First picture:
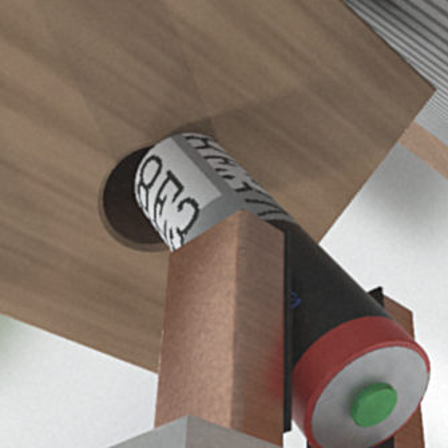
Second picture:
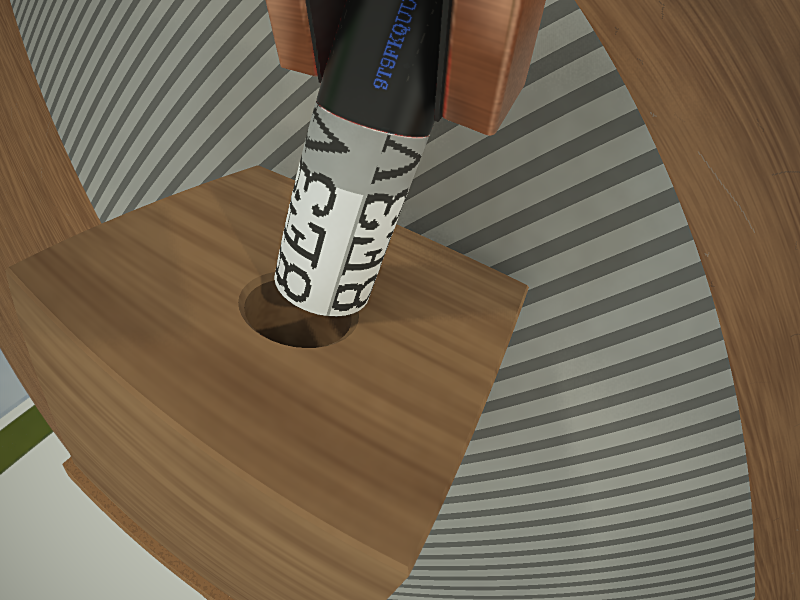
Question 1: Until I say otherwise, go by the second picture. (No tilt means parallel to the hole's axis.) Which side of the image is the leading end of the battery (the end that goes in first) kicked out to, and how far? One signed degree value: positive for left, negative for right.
3°

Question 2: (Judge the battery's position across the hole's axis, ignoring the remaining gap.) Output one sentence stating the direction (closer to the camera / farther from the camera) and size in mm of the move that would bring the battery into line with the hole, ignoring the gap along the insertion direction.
Move it 5 mm closer to the camera.

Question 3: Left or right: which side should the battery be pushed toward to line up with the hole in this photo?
left
